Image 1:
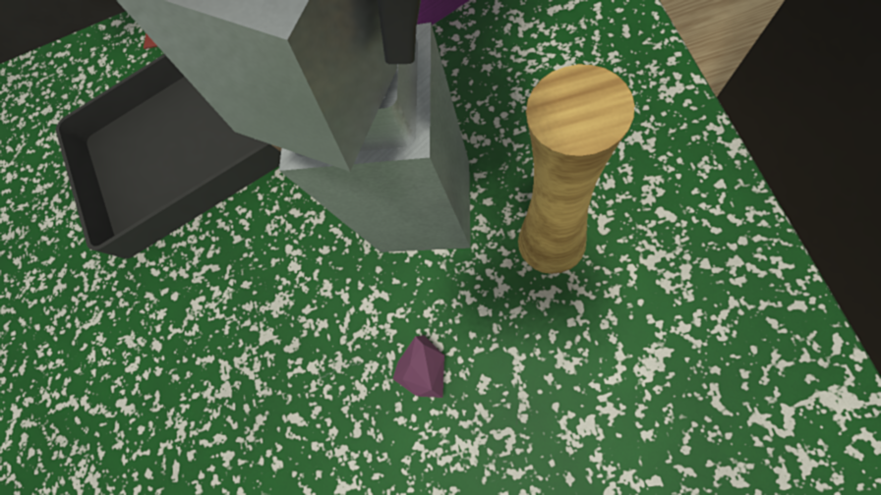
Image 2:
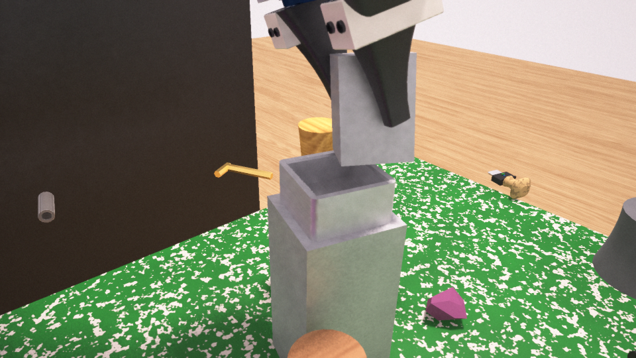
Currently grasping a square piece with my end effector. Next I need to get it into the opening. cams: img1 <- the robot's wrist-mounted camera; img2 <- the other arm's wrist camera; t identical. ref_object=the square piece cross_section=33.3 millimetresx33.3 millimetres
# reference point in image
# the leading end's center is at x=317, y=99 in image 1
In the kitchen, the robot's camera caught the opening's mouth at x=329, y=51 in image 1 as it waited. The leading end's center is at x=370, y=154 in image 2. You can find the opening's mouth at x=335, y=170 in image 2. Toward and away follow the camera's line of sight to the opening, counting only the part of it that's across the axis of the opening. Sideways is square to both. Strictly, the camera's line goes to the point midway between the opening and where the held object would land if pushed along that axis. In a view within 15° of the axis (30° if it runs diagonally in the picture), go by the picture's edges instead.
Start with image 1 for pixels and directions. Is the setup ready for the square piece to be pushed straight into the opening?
No. Swing the square piece's tail end 8° left and 7° farther from the camera, pivoting on its leading end. Roll it 20° counterclockwise, as seen from its tail end. Move the square piece 10.2 mm right and 16.4 mm farther from the camera. Then slide it straight in.
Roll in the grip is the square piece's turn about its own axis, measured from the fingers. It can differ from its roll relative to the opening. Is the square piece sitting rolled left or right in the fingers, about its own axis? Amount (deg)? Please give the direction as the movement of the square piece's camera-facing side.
Left, 20°
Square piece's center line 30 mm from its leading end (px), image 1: x=277, y=13
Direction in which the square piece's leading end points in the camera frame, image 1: [0.00, 0.25, 0.97]
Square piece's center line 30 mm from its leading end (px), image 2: x=370, y=92
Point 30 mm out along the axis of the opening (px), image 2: x=337, y=109
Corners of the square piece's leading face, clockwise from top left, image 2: x=332, y=149, x=396, y=145, x=414, y=161, x=341, y=166
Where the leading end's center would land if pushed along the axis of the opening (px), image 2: x=370, y=163
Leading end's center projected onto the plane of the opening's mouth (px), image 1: x=325, y=108
